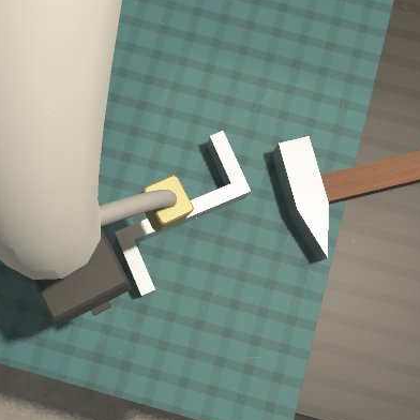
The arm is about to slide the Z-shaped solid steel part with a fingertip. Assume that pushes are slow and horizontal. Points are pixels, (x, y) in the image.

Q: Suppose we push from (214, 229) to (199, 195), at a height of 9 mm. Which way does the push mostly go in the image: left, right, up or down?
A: up

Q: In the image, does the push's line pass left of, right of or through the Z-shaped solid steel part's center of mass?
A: Right of it

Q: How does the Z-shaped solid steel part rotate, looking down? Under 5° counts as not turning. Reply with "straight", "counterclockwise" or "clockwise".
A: counterclockwise
